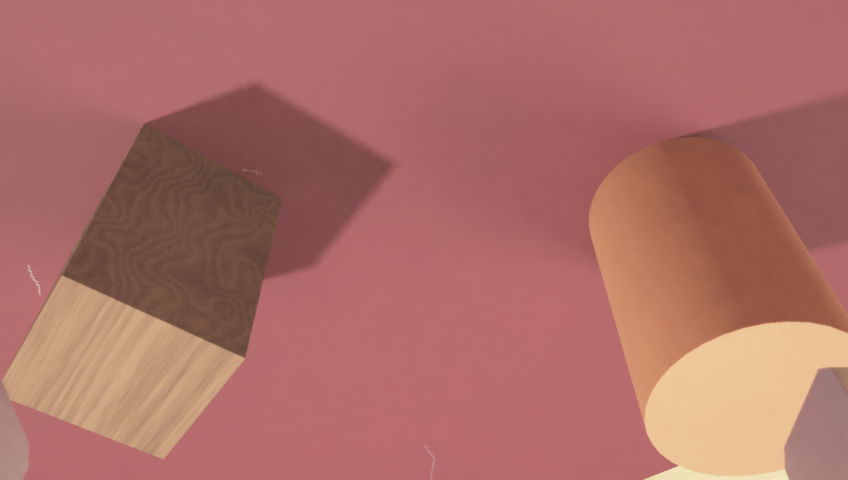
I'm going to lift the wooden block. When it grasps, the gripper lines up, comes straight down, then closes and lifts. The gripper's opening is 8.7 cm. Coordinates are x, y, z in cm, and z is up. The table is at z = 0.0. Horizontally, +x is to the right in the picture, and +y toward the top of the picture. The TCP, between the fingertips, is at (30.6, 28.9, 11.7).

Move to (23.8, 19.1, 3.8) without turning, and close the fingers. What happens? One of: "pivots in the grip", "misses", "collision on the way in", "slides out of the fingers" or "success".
misses

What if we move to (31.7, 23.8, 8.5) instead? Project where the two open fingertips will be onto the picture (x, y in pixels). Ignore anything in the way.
(230, 456) and (714, 457)
